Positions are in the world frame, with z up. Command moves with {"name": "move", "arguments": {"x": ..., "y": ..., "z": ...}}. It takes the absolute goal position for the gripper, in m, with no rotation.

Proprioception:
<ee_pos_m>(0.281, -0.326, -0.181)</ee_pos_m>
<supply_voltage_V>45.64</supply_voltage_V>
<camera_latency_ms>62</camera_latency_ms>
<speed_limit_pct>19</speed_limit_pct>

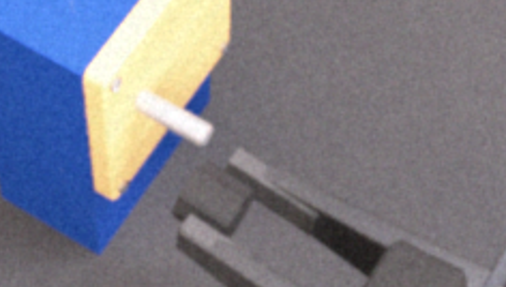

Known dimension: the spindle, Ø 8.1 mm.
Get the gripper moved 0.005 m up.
{"name": "move", "arguments": {"x": 0.281, "y": -0.326, "z": -0.176}}
